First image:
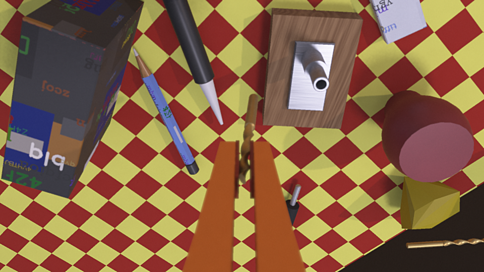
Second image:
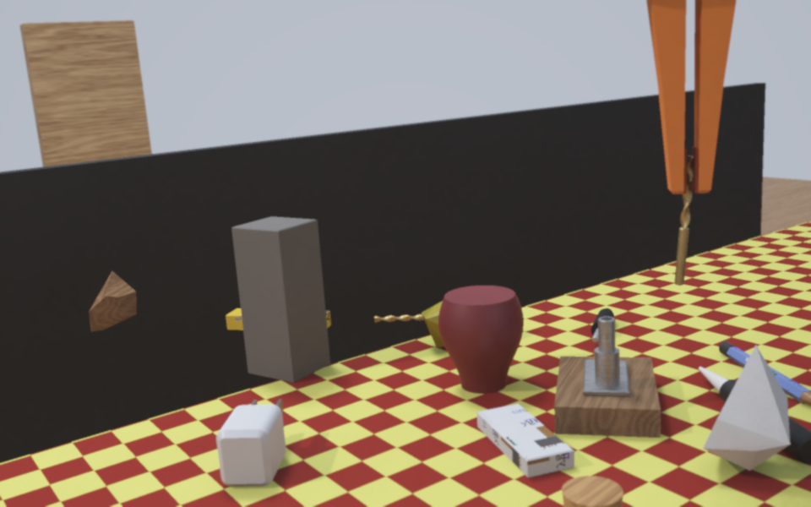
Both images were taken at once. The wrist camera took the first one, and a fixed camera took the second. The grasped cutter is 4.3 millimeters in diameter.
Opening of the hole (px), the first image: [321, 84]
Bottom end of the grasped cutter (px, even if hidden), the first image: [253, 97]
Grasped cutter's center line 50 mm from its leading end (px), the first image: [245, 160]
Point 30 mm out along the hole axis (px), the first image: [332, 113]
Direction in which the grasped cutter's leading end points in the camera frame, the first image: [0.09, -0.52, 0.85]
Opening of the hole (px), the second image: [606, 318]
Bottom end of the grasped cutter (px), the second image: [679, 284]
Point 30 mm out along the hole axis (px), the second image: [606, 259]
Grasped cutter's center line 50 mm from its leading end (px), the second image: [688, 180]
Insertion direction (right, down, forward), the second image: [0.07, 0.97, 0.22]
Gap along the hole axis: 17.1 mm
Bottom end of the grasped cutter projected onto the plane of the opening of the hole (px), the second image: [678, 318]
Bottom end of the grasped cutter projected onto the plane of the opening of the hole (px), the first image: [253, 82]

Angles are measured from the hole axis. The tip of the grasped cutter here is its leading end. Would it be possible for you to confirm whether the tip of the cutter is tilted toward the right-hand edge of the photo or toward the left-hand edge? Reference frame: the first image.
It is tilted toward the right-hand edge.

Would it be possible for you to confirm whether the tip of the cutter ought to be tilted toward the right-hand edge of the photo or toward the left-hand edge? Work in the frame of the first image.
It ought to be tilted toward the left-hand edge.

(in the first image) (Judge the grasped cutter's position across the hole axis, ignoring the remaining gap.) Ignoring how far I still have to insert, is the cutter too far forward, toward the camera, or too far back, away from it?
It's too far forward.

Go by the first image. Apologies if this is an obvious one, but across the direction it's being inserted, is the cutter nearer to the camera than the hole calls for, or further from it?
nearer

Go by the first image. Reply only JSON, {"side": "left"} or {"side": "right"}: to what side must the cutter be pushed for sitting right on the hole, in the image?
{"side": "right"}
